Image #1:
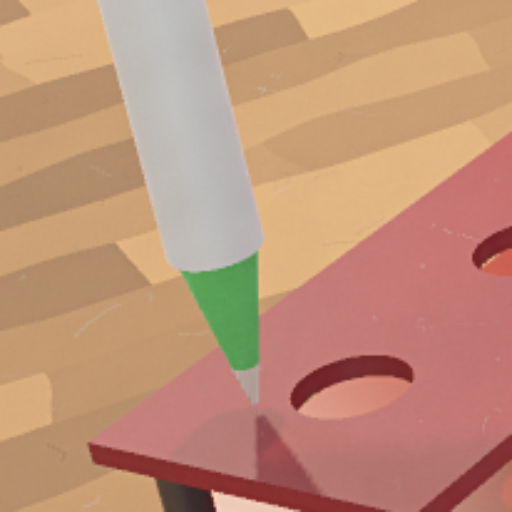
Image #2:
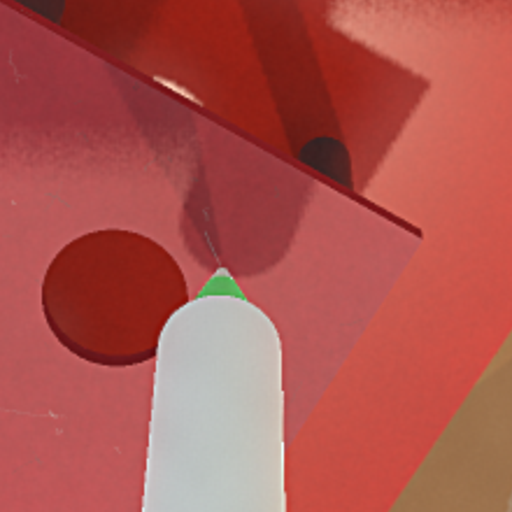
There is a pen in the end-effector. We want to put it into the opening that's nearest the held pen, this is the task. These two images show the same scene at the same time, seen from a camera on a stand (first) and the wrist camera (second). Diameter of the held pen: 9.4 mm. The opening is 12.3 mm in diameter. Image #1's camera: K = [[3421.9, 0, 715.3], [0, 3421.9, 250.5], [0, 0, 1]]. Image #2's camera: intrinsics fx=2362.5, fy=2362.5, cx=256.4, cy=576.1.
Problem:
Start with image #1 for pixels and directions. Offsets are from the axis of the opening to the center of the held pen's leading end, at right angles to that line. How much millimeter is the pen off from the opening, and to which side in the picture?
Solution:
9.4 mm to the left

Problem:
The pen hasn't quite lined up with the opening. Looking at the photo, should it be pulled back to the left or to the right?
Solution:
It should be pulled back to the right.

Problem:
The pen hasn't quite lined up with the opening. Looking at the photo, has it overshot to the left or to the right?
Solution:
It has overshot to the left.
